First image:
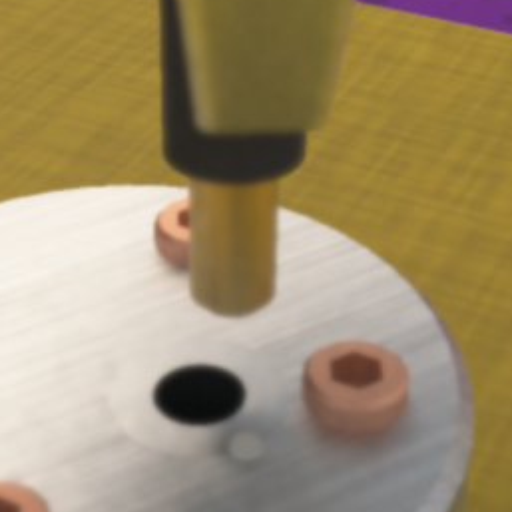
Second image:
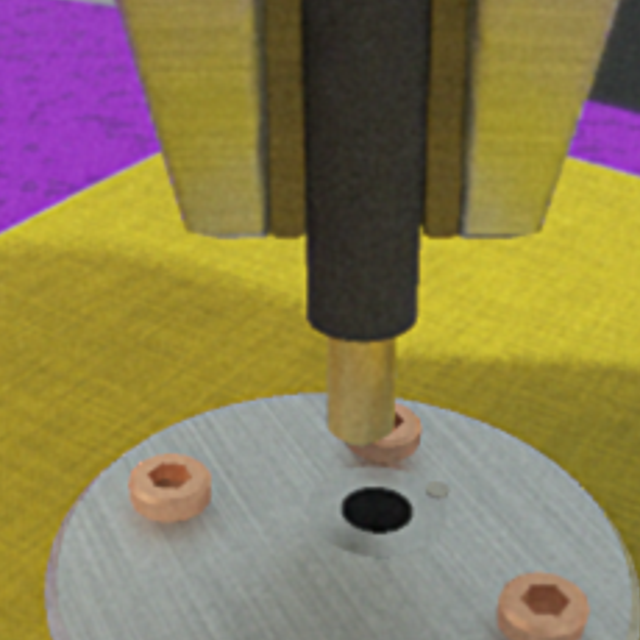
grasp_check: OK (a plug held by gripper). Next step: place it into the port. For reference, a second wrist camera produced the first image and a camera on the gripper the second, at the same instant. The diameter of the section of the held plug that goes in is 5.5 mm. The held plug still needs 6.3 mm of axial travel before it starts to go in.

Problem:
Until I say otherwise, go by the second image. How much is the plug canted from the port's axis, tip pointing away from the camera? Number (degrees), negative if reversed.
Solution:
-1.0
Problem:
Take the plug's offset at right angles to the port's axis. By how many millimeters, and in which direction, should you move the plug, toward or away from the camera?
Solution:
2.2 mm toward the camera
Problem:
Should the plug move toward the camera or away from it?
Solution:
toward
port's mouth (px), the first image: (199, 394)
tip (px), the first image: (232, 300)
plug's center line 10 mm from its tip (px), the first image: (234, 163)
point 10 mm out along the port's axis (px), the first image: (195, 271)
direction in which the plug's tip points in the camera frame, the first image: [0.00, 0.85, 0.52]
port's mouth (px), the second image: (377, 510)
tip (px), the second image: (360, 432)
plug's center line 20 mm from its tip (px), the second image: (363, 206)
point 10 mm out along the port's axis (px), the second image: (385, 412)
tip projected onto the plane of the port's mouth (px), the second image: (355, 491)
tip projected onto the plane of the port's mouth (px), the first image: (233, 375)
